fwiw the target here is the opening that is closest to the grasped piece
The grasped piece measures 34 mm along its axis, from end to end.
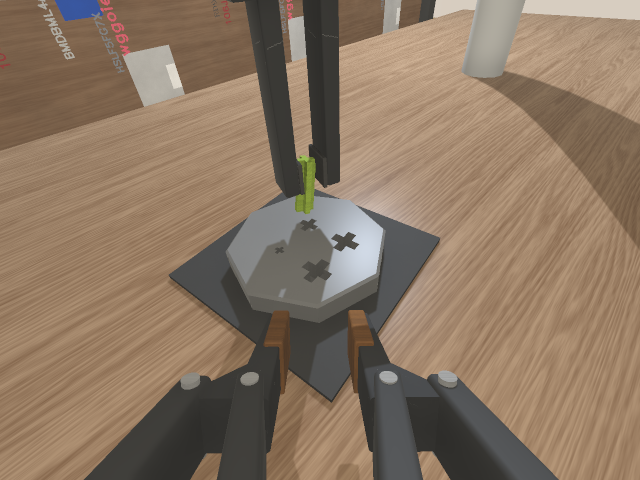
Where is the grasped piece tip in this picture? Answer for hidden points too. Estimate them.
(304, 209)
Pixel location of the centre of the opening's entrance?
(308, 224)
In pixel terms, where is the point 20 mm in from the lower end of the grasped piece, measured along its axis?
(305, 180)
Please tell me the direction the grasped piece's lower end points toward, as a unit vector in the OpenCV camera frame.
[-0.05, 0.82, 0.56]
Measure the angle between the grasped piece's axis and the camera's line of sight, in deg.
60
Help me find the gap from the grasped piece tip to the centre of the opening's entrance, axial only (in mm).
8.8
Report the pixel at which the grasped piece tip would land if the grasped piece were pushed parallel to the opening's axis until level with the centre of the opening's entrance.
(305, 220)
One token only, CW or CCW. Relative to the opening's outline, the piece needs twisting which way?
CCW
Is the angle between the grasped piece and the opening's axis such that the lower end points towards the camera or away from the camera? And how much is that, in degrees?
8 degrees towards
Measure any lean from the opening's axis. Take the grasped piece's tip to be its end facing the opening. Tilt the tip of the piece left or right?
Right
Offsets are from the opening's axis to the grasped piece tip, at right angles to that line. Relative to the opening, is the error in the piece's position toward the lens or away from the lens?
Away from the lens
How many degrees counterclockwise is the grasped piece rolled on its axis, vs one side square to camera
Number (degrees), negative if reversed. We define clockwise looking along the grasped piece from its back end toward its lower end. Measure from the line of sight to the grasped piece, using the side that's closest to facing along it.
+24
